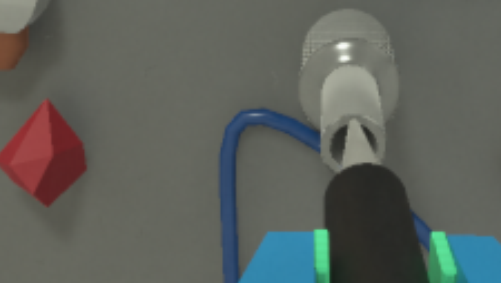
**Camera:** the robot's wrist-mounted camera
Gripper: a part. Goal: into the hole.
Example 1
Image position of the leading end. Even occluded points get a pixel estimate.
[353, 123]
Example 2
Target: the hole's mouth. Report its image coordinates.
[353, 146]
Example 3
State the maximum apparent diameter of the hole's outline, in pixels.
48 px
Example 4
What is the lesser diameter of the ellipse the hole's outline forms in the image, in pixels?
46 px
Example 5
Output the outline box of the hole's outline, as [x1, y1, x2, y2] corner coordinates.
[329, 123, 377, 169]
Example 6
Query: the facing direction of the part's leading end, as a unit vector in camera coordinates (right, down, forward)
[0.05, -0.36, 0.93]
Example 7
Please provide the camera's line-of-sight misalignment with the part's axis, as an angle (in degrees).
14°
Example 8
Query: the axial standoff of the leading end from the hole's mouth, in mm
3.0 mm
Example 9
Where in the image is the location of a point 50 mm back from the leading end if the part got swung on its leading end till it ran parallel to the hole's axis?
[359, 199]
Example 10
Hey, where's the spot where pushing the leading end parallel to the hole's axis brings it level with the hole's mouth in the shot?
[353, 119]
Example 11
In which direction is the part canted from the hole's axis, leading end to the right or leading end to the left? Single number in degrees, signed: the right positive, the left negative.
-1
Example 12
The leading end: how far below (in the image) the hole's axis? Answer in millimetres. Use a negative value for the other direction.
-5.7
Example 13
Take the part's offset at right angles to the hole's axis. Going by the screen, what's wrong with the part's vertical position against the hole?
It's high
